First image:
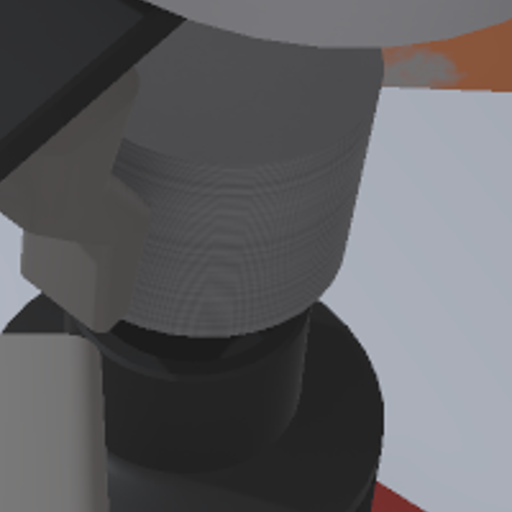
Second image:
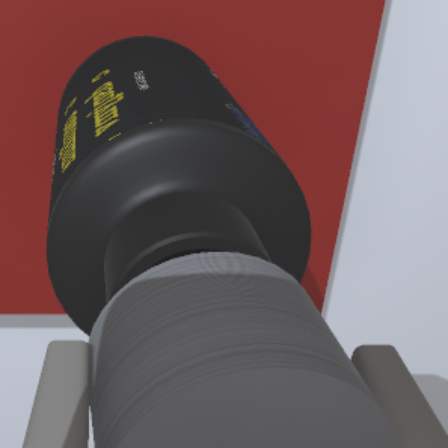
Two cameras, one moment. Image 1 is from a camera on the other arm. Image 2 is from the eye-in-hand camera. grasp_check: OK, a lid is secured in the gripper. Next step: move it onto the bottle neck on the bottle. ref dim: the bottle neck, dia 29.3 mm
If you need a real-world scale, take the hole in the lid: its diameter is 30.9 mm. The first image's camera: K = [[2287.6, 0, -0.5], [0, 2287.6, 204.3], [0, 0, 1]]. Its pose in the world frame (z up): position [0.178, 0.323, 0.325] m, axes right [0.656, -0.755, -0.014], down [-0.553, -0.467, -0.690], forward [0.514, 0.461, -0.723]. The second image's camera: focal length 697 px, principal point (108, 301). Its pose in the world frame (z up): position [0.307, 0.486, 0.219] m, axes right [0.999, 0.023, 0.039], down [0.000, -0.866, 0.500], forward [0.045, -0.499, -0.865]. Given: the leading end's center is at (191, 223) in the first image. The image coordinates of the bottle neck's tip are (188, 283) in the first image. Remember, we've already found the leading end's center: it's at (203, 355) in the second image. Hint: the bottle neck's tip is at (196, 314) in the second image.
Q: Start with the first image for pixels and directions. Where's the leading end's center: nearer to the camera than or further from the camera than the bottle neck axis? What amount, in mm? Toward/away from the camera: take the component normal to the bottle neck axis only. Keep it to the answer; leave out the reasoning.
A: Nearer, 0.7 mm

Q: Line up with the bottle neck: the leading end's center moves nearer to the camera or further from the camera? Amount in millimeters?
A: Further, 0.7 mm

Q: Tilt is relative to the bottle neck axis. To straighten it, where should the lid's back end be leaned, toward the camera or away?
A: It should be leaned toward the camera.

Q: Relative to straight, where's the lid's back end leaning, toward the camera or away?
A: It's leaning away from the camera.
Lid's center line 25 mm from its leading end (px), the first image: (215, 60)
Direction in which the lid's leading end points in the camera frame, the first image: [-0.04, 0.70, 0.71]
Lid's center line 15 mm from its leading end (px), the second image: (226, 422)
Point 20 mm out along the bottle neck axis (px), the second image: (217, 388)
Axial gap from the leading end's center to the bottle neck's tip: 11.3 mm
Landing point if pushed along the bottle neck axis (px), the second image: (192, 316)
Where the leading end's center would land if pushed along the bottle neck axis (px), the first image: (187, 288)

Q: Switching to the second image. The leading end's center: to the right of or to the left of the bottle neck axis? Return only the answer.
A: Left

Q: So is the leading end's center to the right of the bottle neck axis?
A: No
